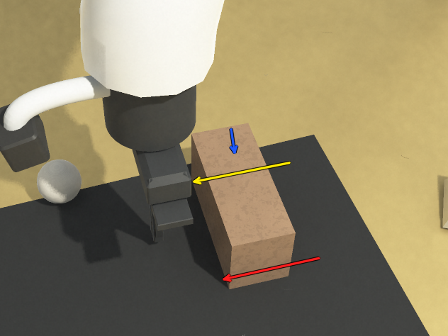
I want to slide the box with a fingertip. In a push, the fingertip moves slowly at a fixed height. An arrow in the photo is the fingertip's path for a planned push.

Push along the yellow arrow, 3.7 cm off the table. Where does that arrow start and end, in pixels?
From (289, 162) to (194, 181)

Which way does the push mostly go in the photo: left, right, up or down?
left

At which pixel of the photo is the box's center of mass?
(239, 203)

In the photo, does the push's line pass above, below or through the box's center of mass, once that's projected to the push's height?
Above it

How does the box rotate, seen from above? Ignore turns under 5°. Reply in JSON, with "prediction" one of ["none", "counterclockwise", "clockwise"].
{"prediction": "counterclockwise"}
